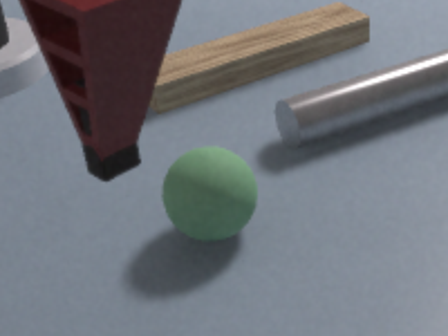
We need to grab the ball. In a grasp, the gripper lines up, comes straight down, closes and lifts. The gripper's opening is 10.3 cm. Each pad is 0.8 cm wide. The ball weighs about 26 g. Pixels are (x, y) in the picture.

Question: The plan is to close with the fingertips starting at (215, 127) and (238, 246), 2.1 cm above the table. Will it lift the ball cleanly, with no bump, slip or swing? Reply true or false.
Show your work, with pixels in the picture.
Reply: Way in: clear.
The fingers overlap it by 2.2 cm from their tips.
Width at the pads: 4.1 cm
Once gripped, the pads press on it about 10° from head-on.
Weight: about 26 g
Center of mass: (210, 193), 0.8 cm horizontally from the middle of where it's gripped
The pads can hold that.
Answer: true
